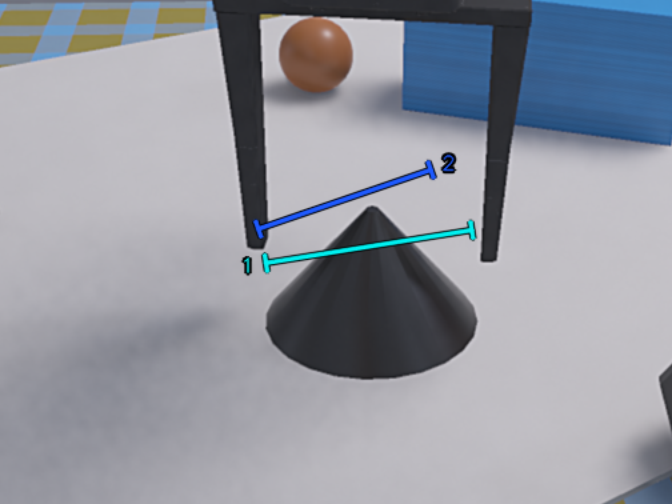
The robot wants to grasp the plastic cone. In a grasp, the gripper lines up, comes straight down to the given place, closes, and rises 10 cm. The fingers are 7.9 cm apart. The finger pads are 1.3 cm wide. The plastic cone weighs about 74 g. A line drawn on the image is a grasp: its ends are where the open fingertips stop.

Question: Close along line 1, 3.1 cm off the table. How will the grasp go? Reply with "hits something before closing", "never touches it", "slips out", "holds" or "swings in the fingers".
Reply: slips out
